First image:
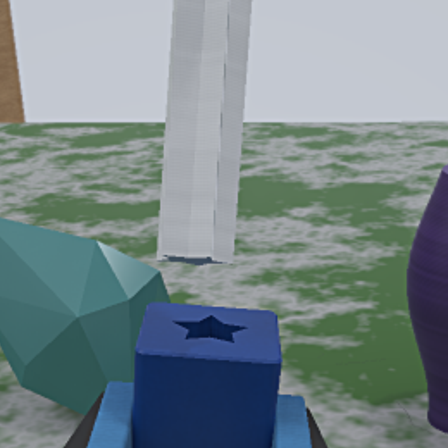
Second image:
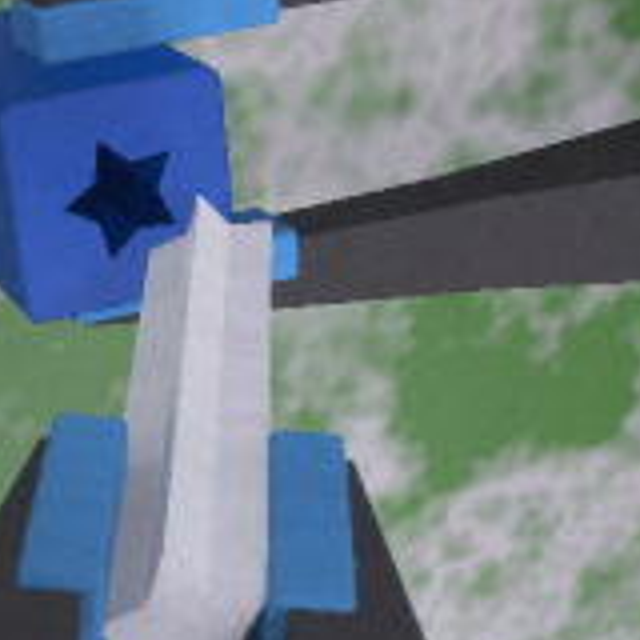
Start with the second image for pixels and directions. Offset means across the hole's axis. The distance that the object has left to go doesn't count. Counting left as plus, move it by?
4.6 mm
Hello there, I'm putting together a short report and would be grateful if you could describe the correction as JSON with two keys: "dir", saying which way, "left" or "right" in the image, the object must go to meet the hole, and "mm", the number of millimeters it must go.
{"dir": "left", "mm": 4.6}
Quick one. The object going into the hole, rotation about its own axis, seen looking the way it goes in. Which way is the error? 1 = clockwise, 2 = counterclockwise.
1
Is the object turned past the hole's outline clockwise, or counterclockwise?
clockwise
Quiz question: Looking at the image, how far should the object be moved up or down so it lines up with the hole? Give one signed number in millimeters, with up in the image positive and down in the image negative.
+2.8 mm
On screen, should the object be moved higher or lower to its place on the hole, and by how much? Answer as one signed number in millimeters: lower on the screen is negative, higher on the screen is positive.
+2.8 mm
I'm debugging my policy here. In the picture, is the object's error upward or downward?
Downward
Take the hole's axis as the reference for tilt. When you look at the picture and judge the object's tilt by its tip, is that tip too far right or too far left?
The tip is too far right.
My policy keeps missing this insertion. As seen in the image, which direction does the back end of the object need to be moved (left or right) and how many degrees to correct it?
Right, 23 degrees
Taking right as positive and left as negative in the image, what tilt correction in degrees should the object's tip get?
-23°
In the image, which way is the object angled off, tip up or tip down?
Tip up
